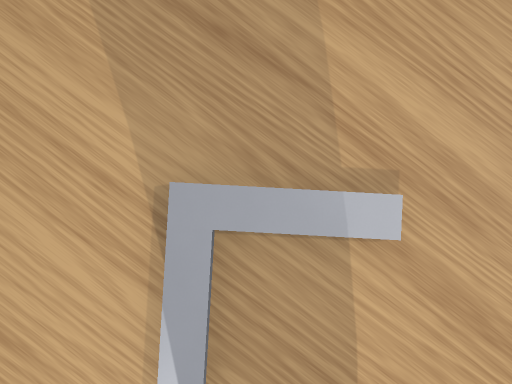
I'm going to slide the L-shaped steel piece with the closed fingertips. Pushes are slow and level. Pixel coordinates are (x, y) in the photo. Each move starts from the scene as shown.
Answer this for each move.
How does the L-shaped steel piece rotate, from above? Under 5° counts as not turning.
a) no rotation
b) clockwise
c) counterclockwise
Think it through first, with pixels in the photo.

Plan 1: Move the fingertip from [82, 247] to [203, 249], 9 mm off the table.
Center of mass: [244, 251]
Looking along the push, its line passes 1 mm left of the center of mass.
That leaves almost no lever to turn it.
Answer: a

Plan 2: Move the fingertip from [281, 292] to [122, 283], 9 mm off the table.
Center of mass: [244, 251]
Looking along the push, its line passes 19 mm left of the center of mass.
Pushing on the left turns it clockwise.
Answer: b

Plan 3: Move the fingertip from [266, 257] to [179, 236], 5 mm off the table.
Center of mass: [244, 251]
Looking along the push, its line passes 1 mm left of the center of mass.
That leaves almost no lever to turn it.
Answer: a

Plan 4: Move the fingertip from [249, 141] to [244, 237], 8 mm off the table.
Center of mass: [244, 251]
The line of the push goes through the center of mass.
That leaves almost no lever to turn it.
Answer: a

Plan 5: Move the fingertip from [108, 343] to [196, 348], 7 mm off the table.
Center of mass: [244, 251]
Looking along the push, its line passes 49 mm right of the center of mass.
Pushing on the right turns it counterclockwise.
Answer: c

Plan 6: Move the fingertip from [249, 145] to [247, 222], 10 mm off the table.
Center of mass: [244, 251]
Looking along the push, its line passes 1 mm left of the center of mass.
That leaves almost no lever to turn it.
Answer: a
